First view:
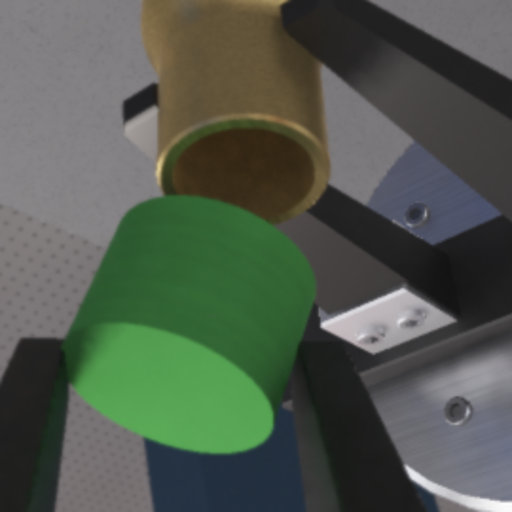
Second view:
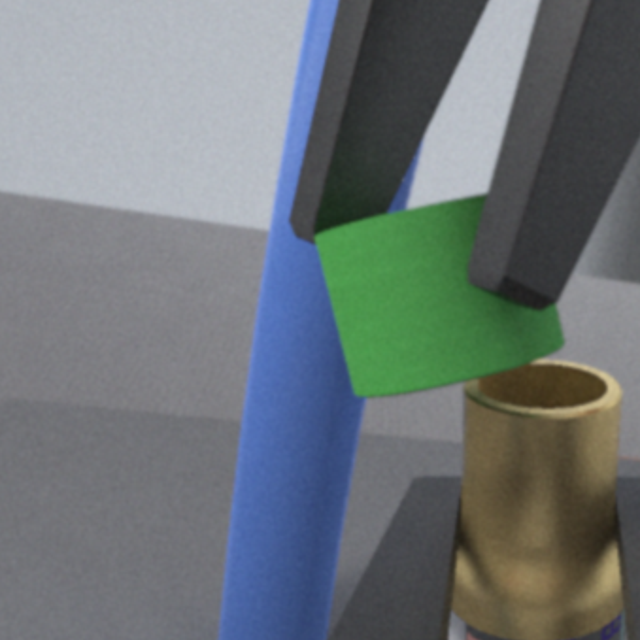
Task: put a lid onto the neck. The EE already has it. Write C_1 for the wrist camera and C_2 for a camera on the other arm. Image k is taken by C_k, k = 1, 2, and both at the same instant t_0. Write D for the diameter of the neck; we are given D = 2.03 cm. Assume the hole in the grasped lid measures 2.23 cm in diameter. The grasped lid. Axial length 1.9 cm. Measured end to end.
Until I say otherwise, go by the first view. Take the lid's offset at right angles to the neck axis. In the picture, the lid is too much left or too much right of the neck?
Too much left
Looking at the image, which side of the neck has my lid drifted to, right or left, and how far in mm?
Left, 3.7 mm
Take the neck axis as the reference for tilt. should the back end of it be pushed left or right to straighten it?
right
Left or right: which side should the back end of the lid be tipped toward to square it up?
Right
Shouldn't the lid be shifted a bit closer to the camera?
Yes
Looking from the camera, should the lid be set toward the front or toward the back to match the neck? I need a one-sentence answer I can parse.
It should be set toward the front.
